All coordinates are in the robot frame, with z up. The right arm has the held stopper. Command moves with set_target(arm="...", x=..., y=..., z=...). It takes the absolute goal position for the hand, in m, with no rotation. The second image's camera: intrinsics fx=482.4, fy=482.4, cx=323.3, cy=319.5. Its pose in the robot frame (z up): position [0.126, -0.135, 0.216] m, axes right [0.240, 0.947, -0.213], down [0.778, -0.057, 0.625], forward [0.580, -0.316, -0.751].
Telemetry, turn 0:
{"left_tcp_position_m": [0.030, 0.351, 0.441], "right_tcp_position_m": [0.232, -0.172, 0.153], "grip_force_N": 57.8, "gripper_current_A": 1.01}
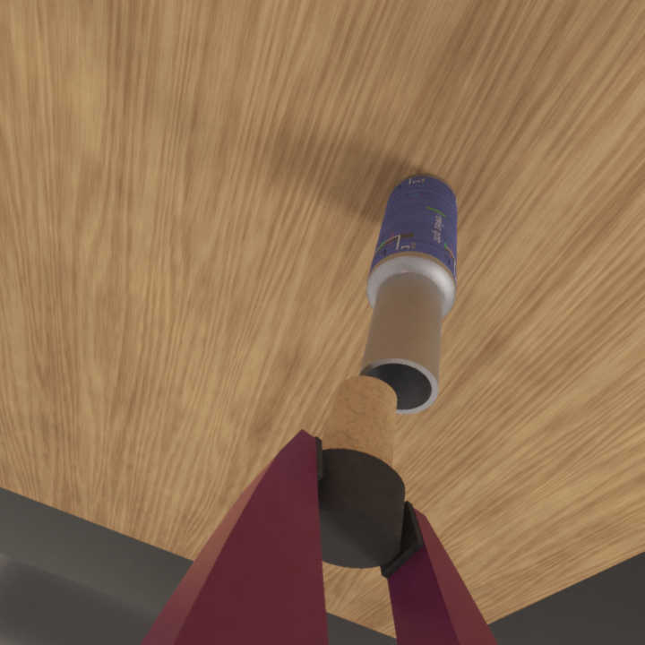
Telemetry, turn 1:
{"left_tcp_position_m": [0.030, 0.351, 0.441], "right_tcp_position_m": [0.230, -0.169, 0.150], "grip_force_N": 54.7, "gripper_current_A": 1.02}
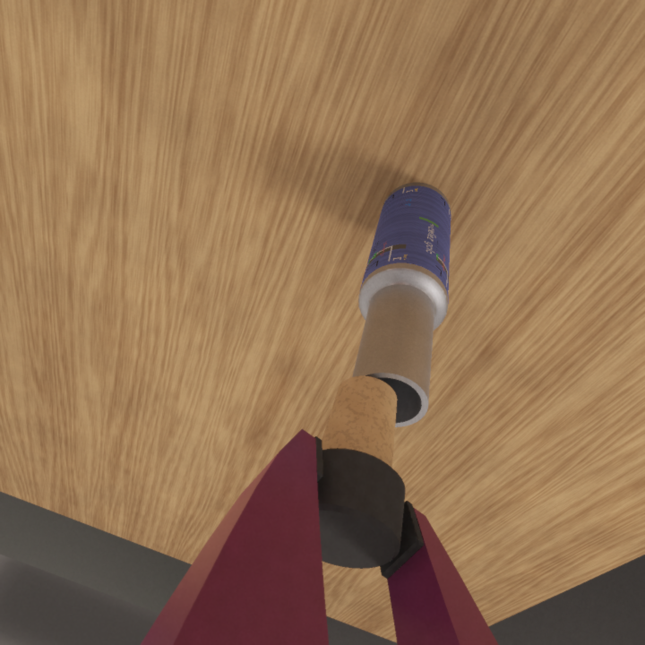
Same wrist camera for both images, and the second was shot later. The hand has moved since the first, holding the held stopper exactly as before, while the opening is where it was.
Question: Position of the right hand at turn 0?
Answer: [0.232, -0.172, 0.153]

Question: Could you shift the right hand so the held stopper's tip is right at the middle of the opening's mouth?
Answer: set_target(arm="right", x=0.233, y=-0.163, z=0.149)
